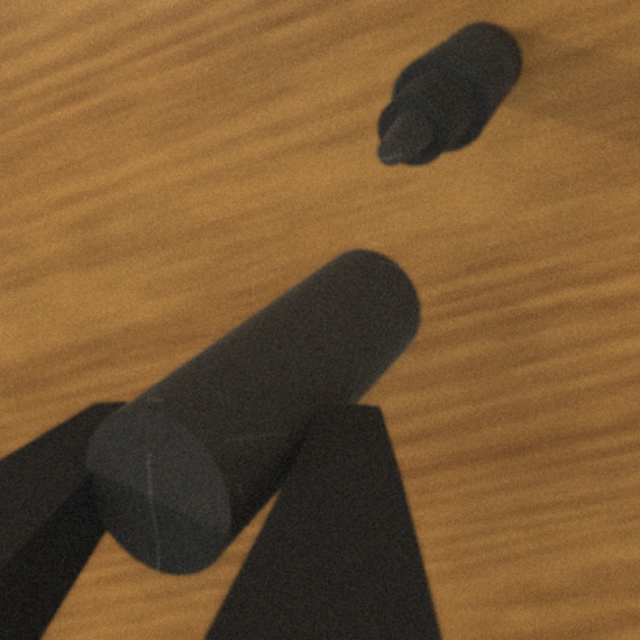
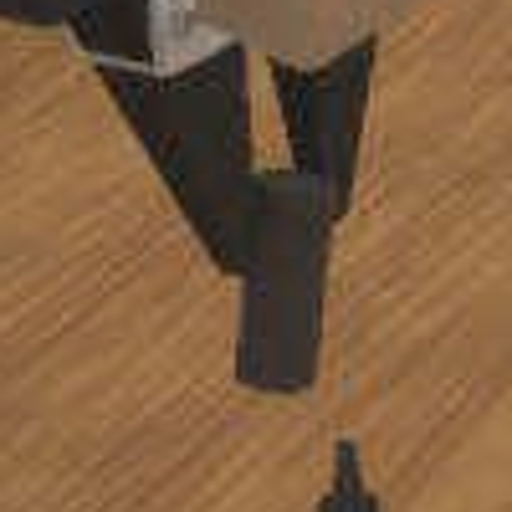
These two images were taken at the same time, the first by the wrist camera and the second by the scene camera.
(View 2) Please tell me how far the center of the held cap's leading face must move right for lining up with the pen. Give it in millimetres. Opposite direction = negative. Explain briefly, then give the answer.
Leading end at (274, 379), pen at (346, 444)
Gap along the axis ≈ 6.8 mm
Pushed straight on, it lands at (276, 415)
Its miss has a component of 67.8 px left
Scale that way ≈ 5.84 px/mm
Offset = 67.8 / 5.84 = 11.6 mm
Answer: 11.6

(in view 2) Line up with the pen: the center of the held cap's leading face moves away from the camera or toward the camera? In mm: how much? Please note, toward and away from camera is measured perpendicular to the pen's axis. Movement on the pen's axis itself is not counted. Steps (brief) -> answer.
View 2: leading end at (274, 379), pen at (346, 444)
View 1: leading end at (369, 303), pen at (390, 153)
Let g be the gap along the axis, d the offset away from view 2's camera, and s the offset to the right in view 2
s ≈ -11.6 mm
In view 2 it looks 11.7 mm out along the axis: 0.9 g + 0.43 d = 11.7
In view 1 it looks 14.8 mm out along the axis: 0.41 g + 0.91 d - 0.01 s = 14.8
Solving: g = 6.7 mm, d = 13.1 mm
Answer: Toward, 13.1 mm

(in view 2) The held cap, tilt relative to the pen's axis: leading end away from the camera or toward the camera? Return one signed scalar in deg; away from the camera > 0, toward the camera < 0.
-5

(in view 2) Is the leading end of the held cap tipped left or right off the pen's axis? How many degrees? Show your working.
Leading end at (274, 379)
30 mm back along its center line: (291, 214)
If it were straight, that would be at (265, 219)
The difference has a component of 26.1 px right
At about 5.9 px/mm, that's 26.1 / 5.9 = 4.4 mm
Its back end leans asin(4.4 / 30) = 8° that way, so its leading end points left
Answer: Left, 8°
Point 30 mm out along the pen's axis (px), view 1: (291, 250)
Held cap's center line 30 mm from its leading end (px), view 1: (206, 448)
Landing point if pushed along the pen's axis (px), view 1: (385, 278)
